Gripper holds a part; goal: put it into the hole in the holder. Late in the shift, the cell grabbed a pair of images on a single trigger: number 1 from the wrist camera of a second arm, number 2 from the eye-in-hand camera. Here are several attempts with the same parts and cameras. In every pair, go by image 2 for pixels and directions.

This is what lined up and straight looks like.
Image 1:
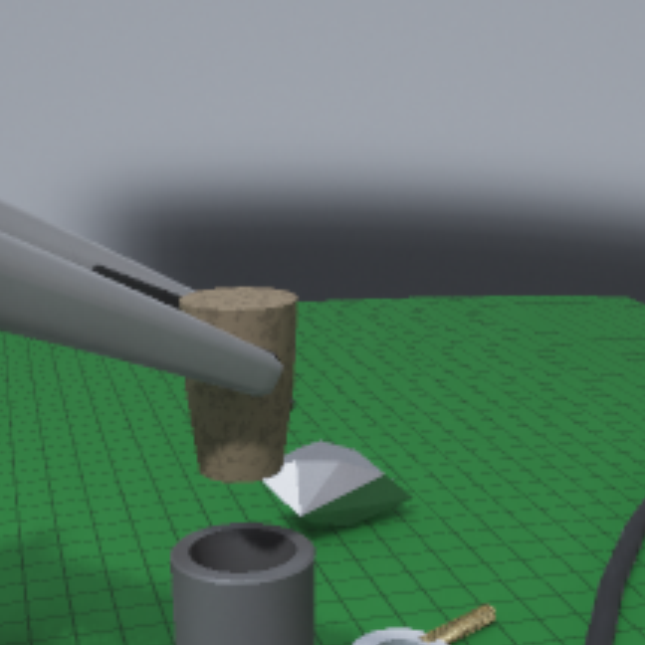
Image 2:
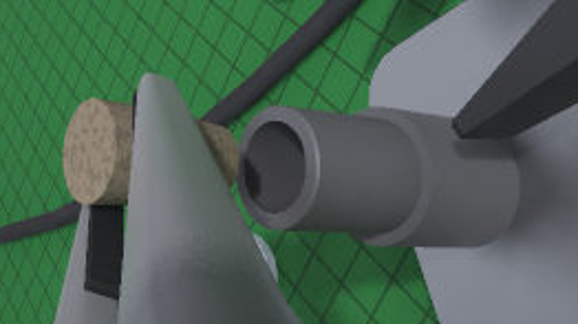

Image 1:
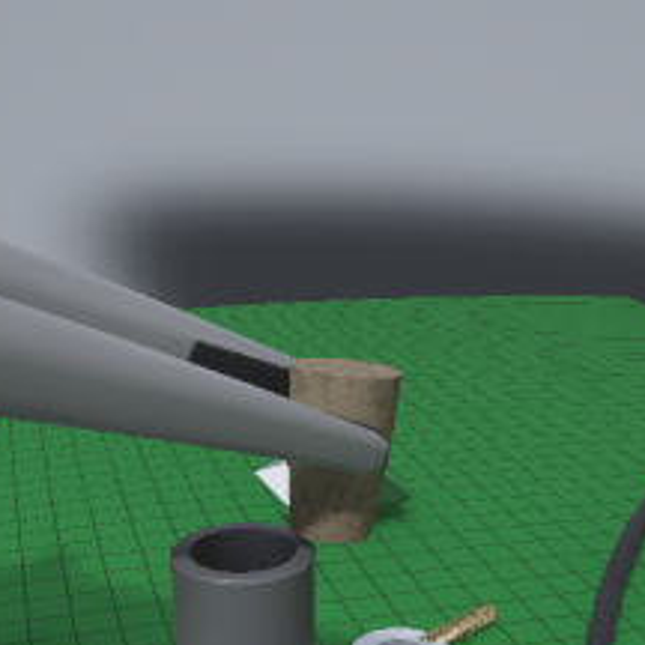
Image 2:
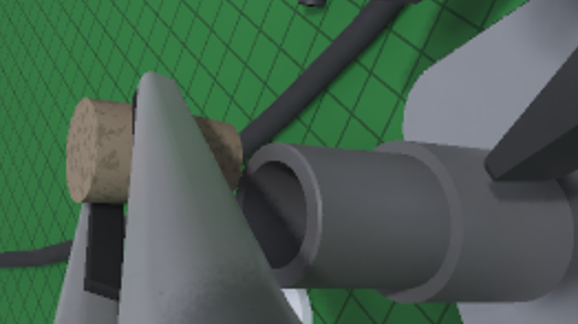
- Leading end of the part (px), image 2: (225, 159)
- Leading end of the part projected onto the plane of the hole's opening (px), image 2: (234, 160)

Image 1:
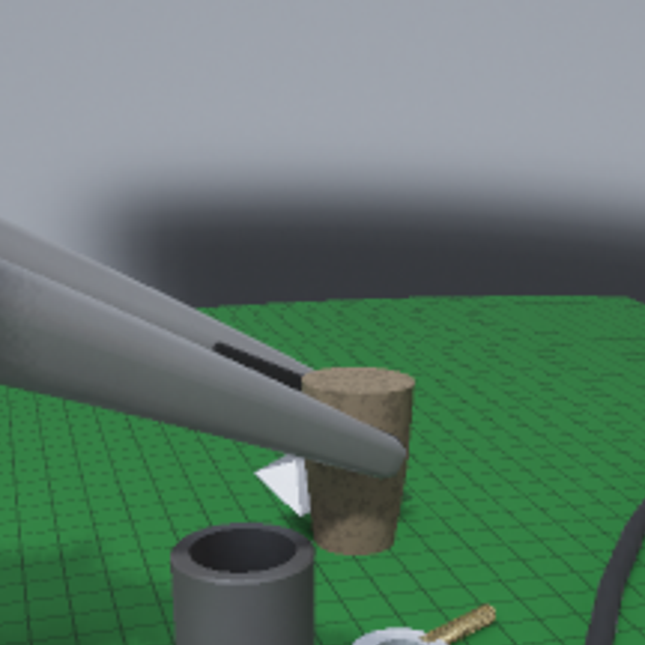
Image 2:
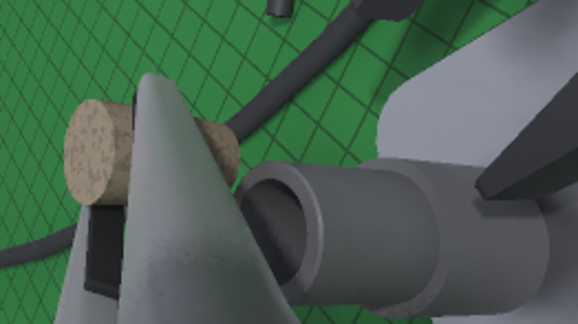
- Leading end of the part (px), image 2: (217, 159)
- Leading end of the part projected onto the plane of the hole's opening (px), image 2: (218, 159)

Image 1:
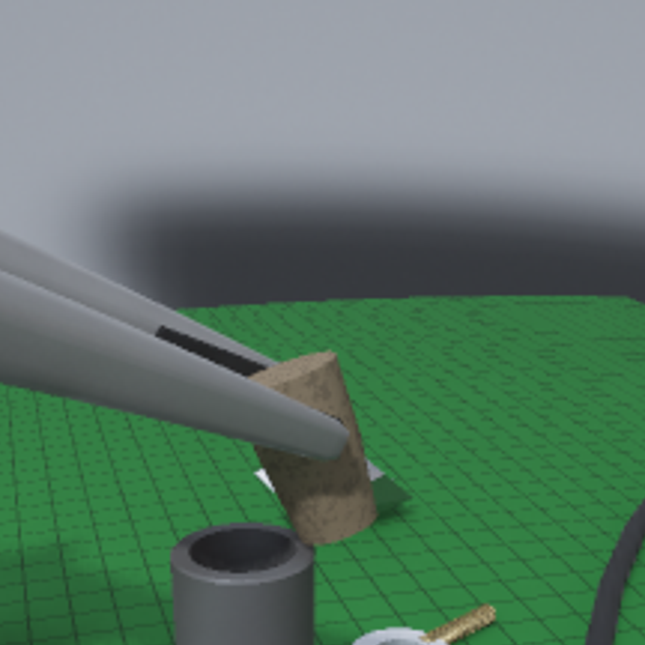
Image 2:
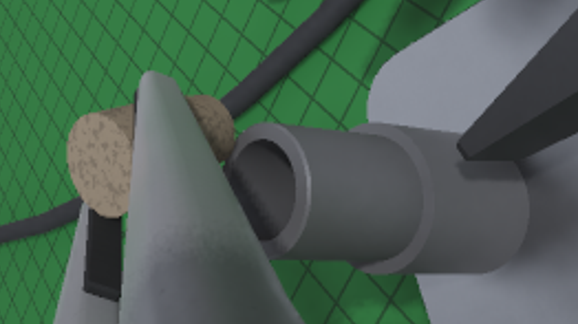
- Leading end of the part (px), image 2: (207, 129)
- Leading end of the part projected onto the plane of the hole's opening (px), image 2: (220, 130)

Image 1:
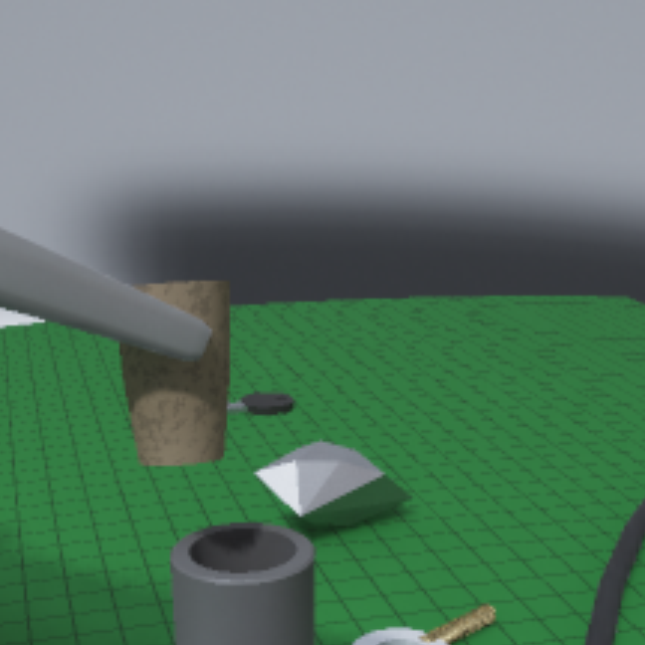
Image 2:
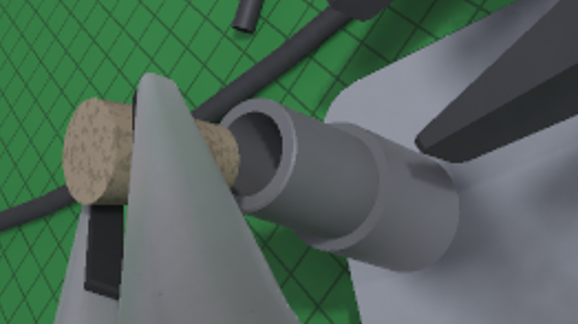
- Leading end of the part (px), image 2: (215, 161)
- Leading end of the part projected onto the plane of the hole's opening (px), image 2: (273, 181)

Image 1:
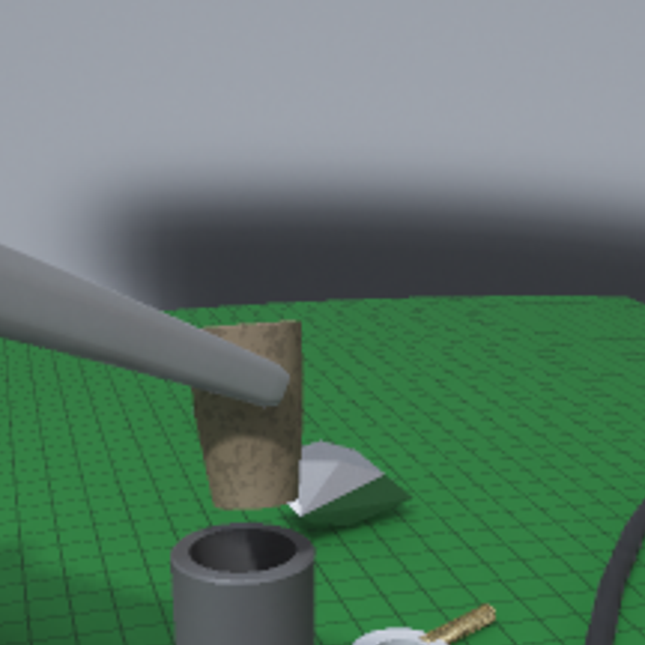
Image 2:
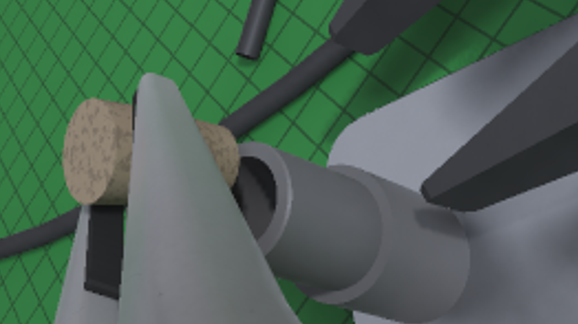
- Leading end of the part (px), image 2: (215, 161)
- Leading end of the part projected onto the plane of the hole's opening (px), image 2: (253, 175)
